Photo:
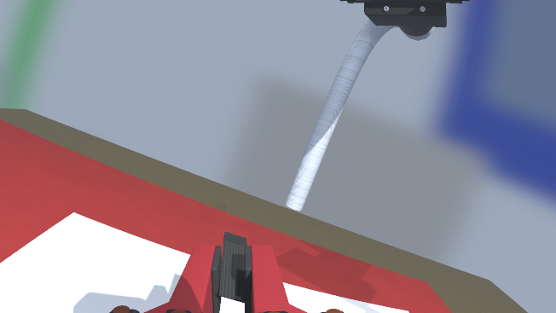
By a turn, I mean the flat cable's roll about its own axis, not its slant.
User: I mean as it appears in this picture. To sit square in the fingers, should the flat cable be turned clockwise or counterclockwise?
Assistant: counterclockwise
